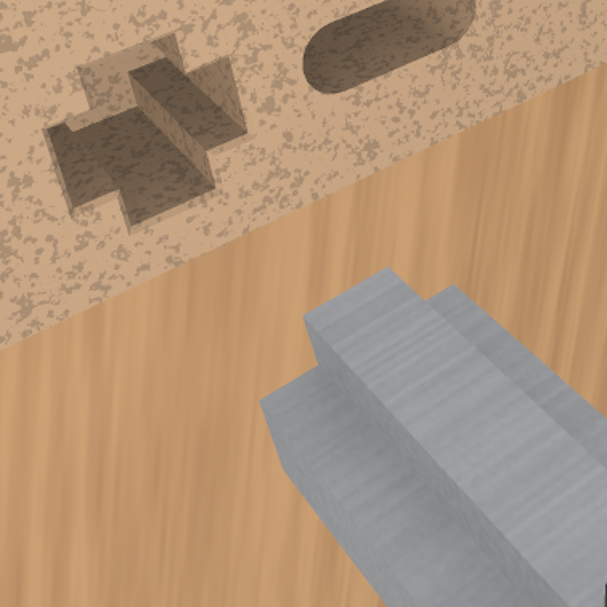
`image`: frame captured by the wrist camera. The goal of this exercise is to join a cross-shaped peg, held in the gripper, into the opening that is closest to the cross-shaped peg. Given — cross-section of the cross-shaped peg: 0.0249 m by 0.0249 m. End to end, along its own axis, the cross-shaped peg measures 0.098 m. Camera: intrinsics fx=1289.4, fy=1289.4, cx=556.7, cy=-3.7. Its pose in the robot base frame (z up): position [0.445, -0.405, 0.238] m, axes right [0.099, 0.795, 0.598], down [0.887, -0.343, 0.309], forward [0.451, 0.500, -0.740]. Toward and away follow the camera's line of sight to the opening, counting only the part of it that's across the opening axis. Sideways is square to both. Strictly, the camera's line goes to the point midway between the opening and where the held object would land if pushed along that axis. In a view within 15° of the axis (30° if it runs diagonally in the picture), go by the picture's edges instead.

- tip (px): [370, 374]
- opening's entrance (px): [154, 133]
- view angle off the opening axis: 32°
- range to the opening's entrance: 20.5 cm
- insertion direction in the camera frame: [-0.60, -0.31, 0.74]
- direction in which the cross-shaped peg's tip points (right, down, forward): [-0.60, -0.31, 0.74]
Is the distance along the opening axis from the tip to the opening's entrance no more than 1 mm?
no
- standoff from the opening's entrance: 67.7 mm
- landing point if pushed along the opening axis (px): [150, 138]
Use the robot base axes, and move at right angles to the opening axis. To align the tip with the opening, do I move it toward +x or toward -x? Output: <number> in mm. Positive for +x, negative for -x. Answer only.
-0.6
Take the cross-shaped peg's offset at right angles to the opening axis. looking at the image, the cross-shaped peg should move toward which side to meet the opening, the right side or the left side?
the right side
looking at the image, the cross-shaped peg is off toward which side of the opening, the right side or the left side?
the left side
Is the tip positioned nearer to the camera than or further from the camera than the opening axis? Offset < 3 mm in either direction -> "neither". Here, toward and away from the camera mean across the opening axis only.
neither
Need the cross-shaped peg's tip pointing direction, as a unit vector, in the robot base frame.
[0.00, 0.00, -1.00]
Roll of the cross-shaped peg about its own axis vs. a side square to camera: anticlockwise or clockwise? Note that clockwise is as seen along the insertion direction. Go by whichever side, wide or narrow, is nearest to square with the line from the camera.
clockwise
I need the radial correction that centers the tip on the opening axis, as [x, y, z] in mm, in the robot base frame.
[-0.6, 0.9, 0.0]
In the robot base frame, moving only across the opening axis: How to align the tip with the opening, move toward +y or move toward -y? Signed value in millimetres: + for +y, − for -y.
0.9
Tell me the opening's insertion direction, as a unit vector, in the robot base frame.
[0.00, 0.00, -1.00]
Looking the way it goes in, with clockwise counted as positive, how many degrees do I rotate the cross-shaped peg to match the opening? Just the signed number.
+3
